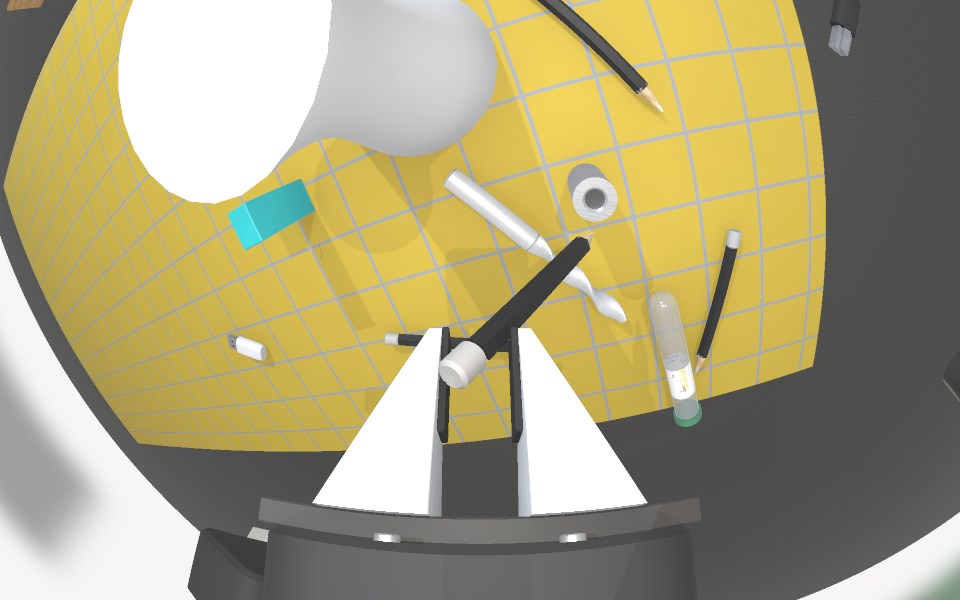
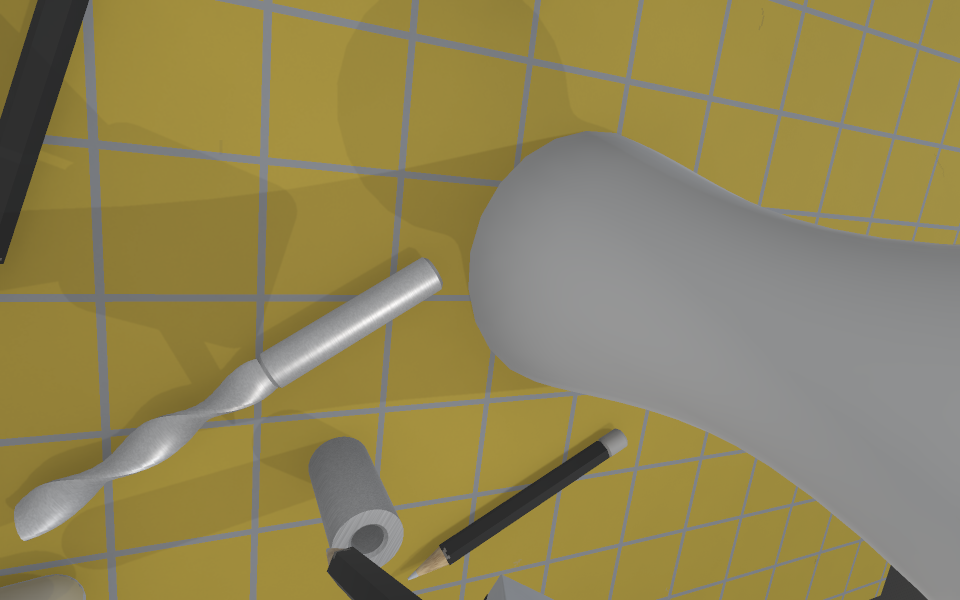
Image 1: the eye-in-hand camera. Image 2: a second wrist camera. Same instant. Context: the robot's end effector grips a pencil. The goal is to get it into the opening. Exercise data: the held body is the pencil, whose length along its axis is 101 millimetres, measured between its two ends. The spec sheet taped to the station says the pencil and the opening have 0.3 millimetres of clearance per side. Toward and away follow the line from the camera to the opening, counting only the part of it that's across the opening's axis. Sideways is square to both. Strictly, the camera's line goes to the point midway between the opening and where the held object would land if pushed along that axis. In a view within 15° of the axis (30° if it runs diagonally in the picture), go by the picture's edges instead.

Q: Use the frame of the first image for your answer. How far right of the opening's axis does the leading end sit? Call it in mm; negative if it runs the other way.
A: -7
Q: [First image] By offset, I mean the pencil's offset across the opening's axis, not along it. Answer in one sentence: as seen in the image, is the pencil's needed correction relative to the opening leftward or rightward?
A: Its needed correction is rightward.
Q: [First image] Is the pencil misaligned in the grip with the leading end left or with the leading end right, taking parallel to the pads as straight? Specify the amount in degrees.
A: Right, 33°
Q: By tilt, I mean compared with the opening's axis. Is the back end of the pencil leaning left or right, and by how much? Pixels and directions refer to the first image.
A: Left, 23°
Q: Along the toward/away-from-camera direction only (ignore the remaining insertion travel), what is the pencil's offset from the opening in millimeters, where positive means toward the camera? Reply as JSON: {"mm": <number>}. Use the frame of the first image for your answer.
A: {"mm": -12}
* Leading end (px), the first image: (592, 233)
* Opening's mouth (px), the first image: (595, 199)
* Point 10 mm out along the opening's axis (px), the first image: (598, 205)
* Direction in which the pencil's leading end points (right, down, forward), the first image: [0.54, -0.46, 0.70]
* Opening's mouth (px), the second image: (368, 541)
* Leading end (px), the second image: (327, 549)
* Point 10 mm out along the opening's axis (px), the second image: (377, 566)
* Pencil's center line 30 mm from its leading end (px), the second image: (365, 583)
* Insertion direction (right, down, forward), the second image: [-0.42, -0.26, 0.87]
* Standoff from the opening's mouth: 7 mm
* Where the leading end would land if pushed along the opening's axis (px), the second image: (323, 533)
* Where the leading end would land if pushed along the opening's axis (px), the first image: (590, 228)
